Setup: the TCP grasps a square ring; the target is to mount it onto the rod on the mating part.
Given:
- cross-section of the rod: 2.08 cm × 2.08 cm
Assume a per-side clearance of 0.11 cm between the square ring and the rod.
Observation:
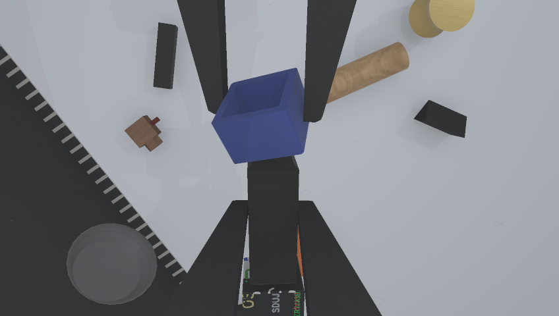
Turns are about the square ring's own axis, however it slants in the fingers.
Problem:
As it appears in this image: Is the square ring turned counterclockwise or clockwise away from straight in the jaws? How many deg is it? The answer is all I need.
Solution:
counterclockwise, 4 degrees

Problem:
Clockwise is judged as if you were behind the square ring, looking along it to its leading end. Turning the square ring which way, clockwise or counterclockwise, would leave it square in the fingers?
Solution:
clockwise
